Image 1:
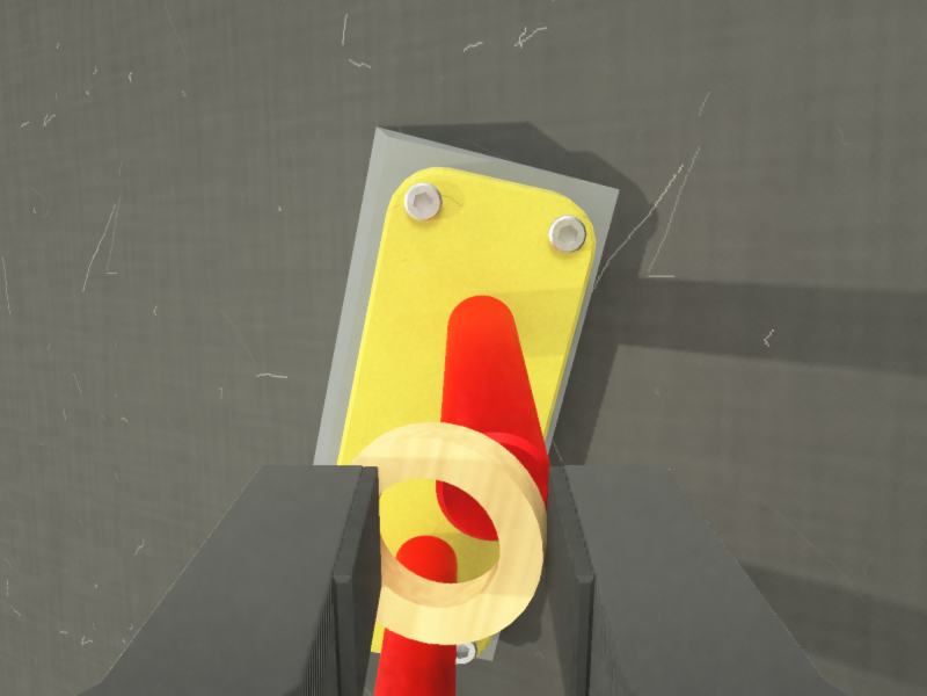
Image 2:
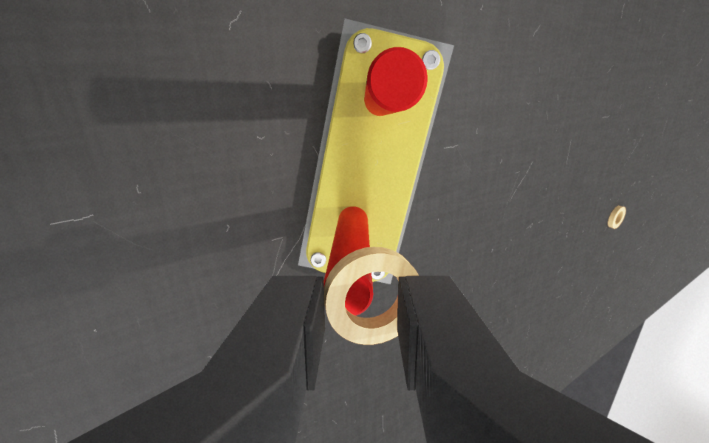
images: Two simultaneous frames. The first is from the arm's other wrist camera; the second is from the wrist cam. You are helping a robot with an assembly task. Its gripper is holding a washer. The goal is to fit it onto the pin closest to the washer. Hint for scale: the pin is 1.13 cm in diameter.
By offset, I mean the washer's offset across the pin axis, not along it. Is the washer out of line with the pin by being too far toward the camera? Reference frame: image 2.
Yes
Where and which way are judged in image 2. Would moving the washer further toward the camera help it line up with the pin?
No
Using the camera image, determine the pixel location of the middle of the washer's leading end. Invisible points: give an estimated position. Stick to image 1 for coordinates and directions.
(441, 522)
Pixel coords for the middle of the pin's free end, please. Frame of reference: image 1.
(495, 491)
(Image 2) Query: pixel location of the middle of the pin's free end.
(347, 295)
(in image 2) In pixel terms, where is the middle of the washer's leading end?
(370, 291)
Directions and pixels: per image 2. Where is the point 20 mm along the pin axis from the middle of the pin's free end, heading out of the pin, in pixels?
(342, 351)
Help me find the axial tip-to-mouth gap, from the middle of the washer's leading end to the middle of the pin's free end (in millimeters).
2
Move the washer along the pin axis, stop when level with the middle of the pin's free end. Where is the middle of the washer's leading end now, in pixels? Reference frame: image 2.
(370, 286)
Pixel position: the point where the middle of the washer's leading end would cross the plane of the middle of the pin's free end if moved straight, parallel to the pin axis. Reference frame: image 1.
(442, 511)
